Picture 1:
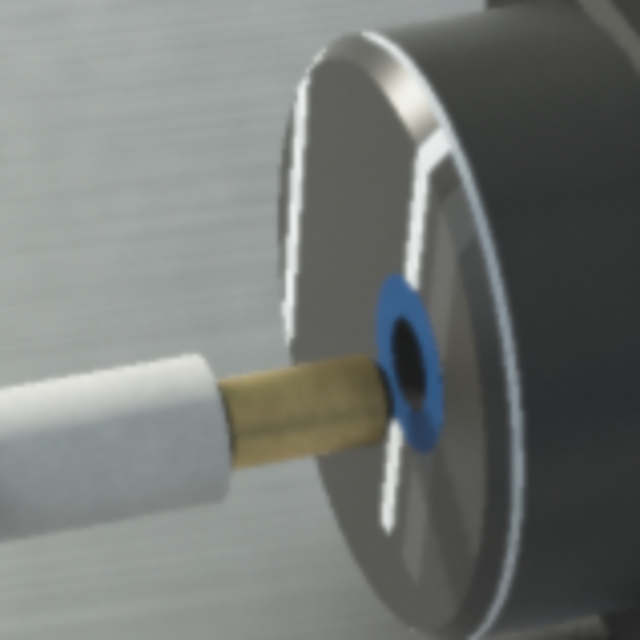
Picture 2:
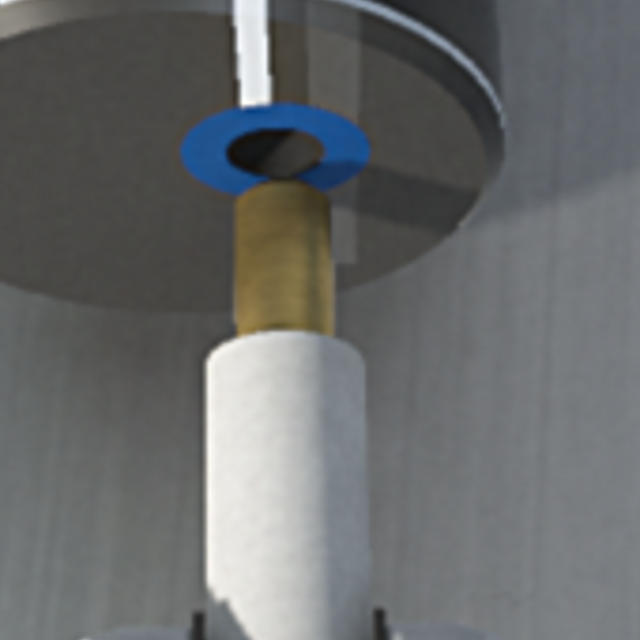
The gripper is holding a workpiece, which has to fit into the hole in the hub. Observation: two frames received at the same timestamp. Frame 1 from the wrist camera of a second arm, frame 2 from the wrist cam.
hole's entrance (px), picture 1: (409, 364)
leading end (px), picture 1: (382, 396)
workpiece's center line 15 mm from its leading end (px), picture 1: (142, 440)
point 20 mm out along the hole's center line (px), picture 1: (86, 427)
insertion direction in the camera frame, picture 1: [0.97, -0.20, 0.15]
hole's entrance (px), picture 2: (275, 152)
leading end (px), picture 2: (282, 193)
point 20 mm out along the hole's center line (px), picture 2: (279, 477)
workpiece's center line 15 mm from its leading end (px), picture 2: (286, 431)
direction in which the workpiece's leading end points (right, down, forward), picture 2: [-0.01, -0.93, 0.36]
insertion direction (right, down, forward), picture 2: [-0.01, -0.94, 0.34]
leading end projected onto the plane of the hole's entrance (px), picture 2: (282, 167)
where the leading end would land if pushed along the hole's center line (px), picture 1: (409, 391)
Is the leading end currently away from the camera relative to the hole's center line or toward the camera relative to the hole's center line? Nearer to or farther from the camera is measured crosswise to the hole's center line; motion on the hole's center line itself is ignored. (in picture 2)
away
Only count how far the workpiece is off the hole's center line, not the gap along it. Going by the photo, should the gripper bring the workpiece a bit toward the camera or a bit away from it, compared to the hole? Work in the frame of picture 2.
A bit toward the camera, 1.8 mm.
